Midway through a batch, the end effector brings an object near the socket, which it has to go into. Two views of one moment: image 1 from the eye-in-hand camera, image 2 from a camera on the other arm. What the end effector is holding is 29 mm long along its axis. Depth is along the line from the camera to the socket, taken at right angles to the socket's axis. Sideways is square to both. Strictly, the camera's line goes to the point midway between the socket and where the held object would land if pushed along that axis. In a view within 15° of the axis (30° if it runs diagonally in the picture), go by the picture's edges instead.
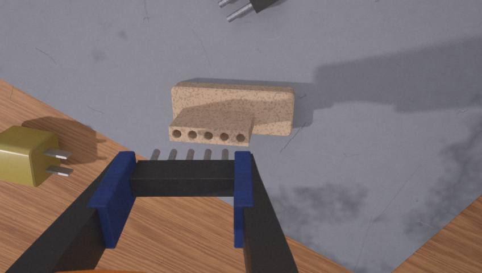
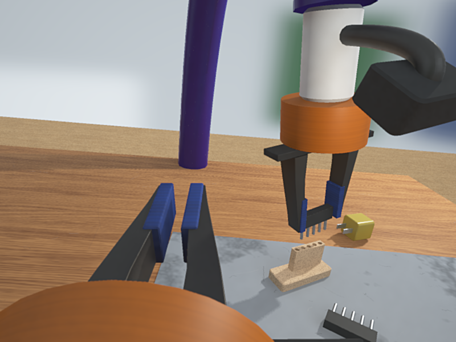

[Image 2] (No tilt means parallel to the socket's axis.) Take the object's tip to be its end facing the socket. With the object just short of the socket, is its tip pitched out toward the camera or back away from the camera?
Back away from the camera

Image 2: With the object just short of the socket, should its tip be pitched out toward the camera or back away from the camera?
Out toward the camera

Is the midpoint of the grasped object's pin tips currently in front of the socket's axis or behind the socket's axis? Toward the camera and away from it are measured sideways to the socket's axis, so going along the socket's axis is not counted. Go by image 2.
Behind

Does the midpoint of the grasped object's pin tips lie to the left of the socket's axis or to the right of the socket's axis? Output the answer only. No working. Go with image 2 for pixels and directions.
Right

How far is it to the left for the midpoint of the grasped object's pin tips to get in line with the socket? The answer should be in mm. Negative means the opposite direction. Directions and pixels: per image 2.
2

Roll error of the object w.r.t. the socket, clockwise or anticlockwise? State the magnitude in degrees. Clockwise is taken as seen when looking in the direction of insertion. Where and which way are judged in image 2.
0°

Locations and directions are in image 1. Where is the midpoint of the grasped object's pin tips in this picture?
(191, 151)

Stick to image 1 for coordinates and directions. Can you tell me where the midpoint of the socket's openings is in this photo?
(208, 136)

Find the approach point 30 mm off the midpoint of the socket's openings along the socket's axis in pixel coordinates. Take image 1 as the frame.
(192, 167)

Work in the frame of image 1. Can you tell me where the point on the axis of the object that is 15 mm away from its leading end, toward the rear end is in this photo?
(187, 169)

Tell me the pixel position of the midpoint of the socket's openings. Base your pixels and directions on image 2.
(308, 246)

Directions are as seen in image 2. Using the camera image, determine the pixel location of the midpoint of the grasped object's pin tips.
(313, 233)

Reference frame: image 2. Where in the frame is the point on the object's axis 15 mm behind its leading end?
(314, 221)

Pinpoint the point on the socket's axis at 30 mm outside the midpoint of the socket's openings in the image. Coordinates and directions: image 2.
(314, 221)

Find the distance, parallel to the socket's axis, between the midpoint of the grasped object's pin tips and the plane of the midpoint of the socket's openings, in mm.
12 mm

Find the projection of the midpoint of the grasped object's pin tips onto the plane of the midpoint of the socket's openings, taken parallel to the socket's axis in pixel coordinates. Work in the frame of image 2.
(311, 243)

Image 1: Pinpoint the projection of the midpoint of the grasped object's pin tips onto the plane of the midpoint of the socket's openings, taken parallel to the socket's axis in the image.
(197, 140)

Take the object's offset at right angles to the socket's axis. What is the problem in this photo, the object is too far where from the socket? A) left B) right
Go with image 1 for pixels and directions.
A
